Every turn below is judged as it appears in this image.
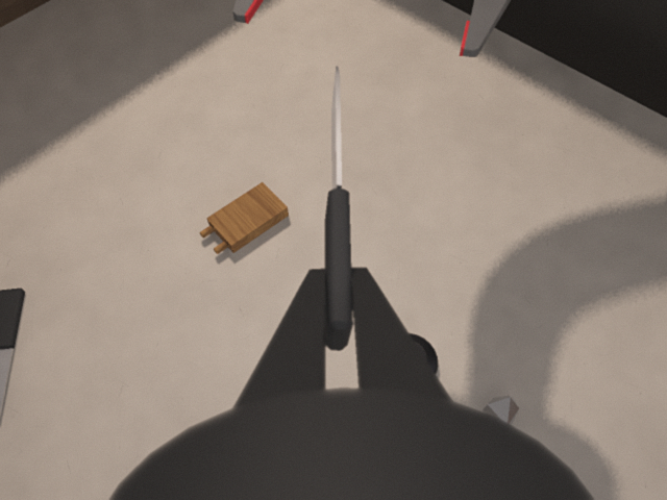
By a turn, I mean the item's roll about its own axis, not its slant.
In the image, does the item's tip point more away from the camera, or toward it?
away
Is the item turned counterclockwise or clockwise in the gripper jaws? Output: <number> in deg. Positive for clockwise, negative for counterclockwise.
6
